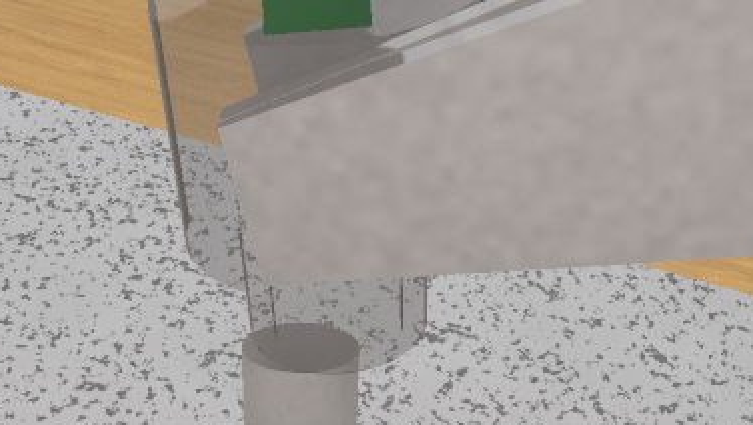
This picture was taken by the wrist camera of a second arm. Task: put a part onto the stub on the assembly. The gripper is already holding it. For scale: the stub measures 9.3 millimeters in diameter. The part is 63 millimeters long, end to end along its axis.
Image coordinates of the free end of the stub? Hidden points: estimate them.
(301, 346)

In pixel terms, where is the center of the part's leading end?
(338, 325)

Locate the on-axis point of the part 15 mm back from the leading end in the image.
(326, 135)

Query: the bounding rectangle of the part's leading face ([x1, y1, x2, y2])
[252, 280, 426, 376]

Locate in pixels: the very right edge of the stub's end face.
(360, 347)

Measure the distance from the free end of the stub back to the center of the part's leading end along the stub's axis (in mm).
2.5 mm

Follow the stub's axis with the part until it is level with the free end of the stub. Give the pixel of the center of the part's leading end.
(337, 355)

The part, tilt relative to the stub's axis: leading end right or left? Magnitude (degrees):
right, 5 degrees

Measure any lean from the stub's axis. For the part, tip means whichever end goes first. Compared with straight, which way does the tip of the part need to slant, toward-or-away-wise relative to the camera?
Toward the camera

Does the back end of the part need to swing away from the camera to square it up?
Yes

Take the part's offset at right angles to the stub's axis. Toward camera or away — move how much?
1.5 mm away from the camera.
